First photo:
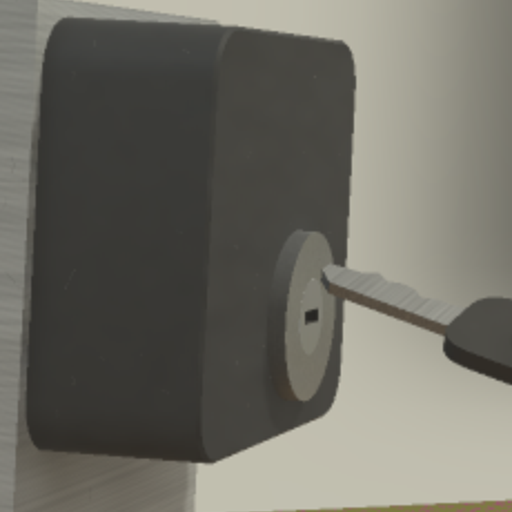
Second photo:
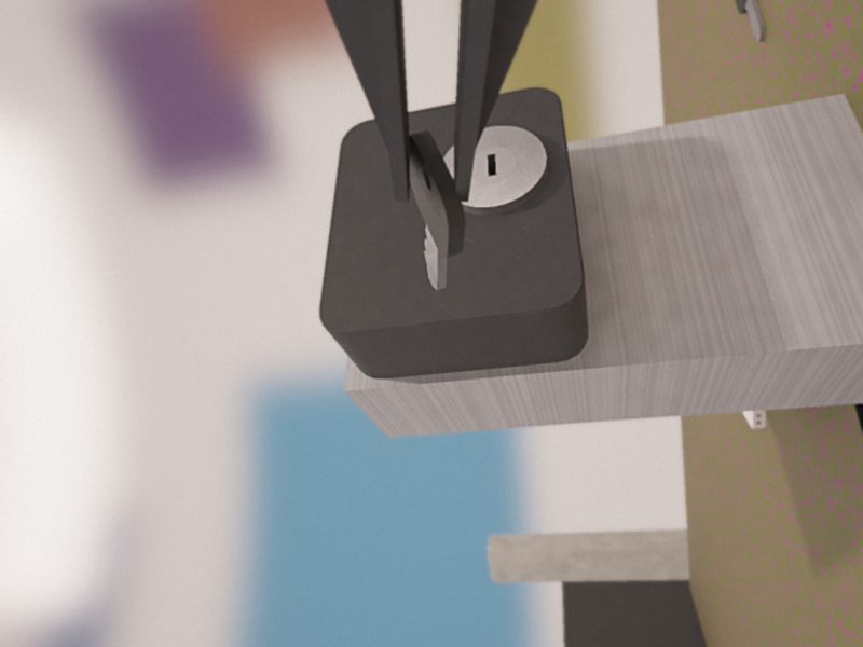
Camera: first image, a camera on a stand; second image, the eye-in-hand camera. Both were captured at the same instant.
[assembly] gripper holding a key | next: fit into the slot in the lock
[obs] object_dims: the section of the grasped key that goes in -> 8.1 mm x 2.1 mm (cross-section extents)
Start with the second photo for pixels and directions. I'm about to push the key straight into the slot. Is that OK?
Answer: Not yet. Swing the key's tail end 12° to the left and 12° further from the camera, pivoting on its tip. Turn it 21° clockwise, as seen from its tail end. Move the key 23.0 mm to the right and 44.9 mm further from the camera. Then push it straight in.
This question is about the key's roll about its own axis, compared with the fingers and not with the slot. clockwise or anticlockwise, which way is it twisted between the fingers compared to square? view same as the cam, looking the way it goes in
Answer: anticlockwise
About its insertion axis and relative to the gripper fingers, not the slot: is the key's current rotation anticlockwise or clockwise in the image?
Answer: anticlockwise
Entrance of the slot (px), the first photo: (311, 316)
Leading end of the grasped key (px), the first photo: (325, 272)
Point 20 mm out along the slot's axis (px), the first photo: (417, 323)
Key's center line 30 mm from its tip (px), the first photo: (490, 333)
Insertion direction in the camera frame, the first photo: [-0.99, -0.06, 0.14]
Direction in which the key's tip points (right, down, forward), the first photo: [-0.91, -0.31, 0.27]
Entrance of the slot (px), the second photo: (491, 164)
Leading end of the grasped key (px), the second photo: (434, 279)
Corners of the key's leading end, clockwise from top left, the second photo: (428, 276), (436, 273), (440, 282), (432, 285)
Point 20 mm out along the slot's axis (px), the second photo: (479, 111)
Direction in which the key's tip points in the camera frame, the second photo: [0.00, 0.37, 0.93]
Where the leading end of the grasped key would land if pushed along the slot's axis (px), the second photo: (450, 314)
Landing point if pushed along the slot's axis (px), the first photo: (227, 265)
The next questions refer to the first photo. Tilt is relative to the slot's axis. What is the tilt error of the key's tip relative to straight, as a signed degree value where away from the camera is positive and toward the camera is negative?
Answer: +7°
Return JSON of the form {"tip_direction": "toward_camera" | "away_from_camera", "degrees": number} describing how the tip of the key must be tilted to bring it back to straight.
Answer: {"tip_direction": "toward_camera", "degrees": 7}
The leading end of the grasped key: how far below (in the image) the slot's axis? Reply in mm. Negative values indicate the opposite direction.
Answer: -7.8
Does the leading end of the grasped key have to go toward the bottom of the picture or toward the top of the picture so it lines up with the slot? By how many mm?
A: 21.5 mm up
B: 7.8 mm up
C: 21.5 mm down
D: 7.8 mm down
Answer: D
